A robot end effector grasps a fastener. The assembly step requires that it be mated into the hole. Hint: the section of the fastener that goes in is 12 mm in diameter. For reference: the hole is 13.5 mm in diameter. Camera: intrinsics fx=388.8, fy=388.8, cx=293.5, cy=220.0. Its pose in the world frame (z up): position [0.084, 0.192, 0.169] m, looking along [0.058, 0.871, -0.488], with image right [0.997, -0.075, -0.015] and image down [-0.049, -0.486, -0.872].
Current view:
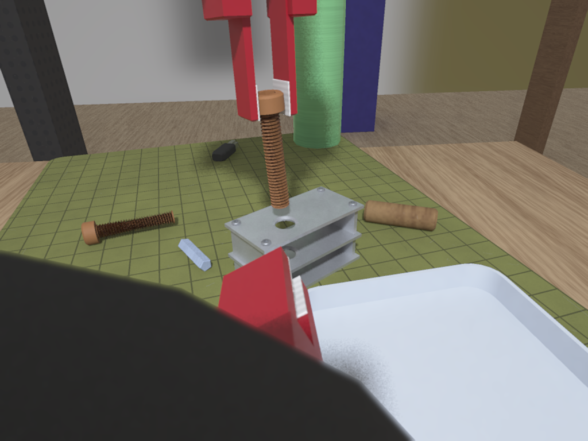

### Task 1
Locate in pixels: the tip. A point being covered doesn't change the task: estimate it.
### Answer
(280, 204)

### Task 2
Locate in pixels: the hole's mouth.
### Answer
(285, 222)

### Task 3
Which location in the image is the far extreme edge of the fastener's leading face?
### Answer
(280, 200)

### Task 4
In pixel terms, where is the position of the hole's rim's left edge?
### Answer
(274, 222)

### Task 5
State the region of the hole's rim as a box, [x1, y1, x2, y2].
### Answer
[274, 217, 295, 227]

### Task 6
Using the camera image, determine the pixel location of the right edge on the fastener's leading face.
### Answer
(289, 203)

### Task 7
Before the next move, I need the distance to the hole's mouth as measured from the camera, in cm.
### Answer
25.2 cm

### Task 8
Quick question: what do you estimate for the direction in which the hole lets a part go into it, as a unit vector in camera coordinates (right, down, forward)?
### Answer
[0.01, 0.87, 0.49]

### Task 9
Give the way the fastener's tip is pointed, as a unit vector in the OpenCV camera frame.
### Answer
[0.09, 0.86, 0.51]

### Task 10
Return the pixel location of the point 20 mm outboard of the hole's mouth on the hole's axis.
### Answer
(284, 194)

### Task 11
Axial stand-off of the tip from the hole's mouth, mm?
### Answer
10.8 mm

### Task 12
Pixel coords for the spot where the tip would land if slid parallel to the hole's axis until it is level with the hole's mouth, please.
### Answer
(280, 219)

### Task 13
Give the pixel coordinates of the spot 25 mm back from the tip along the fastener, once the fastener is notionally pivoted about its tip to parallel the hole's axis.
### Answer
(279, 168)

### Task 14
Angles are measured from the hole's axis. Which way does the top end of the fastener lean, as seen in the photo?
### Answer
Left

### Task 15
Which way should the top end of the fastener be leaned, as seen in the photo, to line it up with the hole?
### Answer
Right

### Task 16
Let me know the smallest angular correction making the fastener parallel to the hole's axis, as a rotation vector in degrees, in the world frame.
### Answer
[-1, 4, 0]

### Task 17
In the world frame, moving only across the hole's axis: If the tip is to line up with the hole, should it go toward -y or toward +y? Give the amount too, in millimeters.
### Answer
4.4 mm -y

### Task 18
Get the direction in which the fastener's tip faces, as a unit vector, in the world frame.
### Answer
[0.08, 0.02, -1.00]

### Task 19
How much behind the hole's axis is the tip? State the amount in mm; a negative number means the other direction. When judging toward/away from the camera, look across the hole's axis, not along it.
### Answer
4.3

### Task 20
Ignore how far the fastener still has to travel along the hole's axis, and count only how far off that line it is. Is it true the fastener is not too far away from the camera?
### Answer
No
